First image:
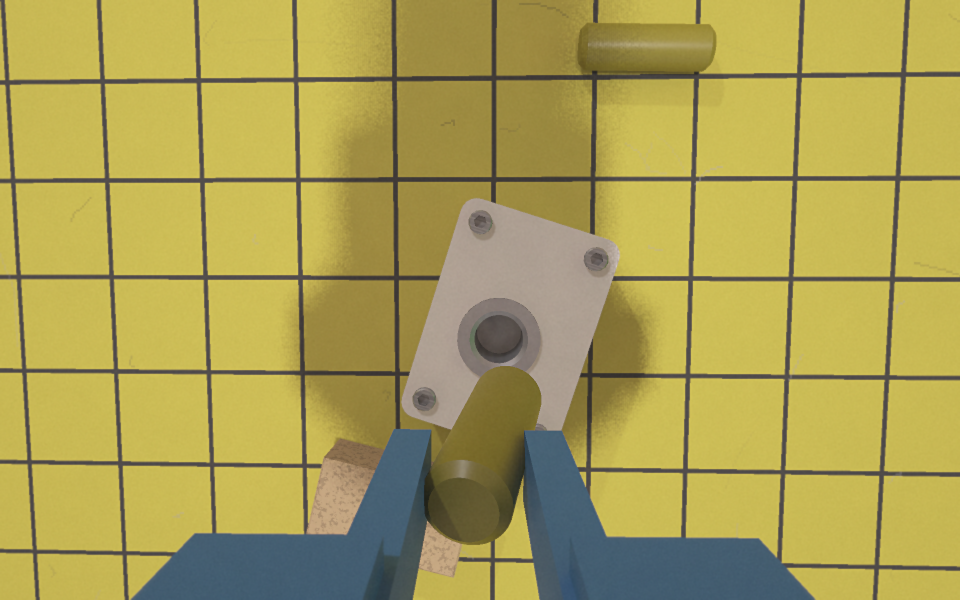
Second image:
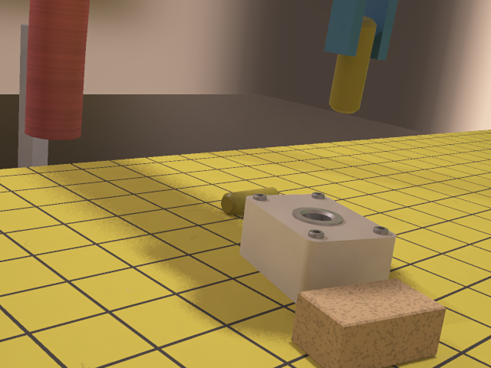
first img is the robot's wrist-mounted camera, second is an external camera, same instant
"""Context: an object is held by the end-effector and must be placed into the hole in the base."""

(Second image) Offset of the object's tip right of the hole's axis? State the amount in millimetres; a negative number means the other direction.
3.8
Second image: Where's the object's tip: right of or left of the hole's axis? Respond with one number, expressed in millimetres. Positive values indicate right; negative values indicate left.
3.8
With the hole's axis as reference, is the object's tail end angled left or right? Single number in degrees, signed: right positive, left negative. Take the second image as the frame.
2
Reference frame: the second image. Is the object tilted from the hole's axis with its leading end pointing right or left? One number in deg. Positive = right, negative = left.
-2
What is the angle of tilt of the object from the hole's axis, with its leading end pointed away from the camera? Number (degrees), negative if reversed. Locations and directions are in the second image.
14
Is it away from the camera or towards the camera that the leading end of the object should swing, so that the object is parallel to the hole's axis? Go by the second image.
towards
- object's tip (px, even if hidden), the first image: (508, 394)
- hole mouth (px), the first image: (498, 339)
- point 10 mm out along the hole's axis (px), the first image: (498, 346)
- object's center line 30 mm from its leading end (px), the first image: (472, 487)
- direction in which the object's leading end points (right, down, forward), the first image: [0.20, -0.25, 0.95]
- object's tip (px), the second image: (343, 109)
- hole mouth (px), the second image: (317, 215)
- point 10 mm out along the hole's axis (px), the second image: (321, 191)
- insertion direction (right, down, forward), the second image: [-0.11, 0.96, 0.25]
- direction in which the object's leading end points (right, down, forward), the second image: [-0.11, 0.87, 0.48]
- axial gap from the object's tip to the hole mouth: 43.9 mm
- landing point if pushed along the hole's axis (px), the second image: (327, 216)
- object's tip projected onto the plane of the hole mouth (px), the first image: (506, 353)
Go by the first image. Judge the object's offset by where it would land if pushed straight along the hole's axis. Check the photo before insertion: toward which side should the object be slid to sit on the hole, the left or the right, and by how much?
The left, 1.9 mm
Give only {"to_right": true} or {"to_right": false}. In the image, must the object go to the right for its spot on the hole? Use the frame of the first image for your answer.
{"to_right": false}
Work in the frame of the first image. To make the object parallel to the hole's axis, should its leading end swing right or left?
left
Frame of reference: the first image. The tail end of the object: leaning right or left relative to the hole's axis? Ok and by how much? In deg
left, 10°
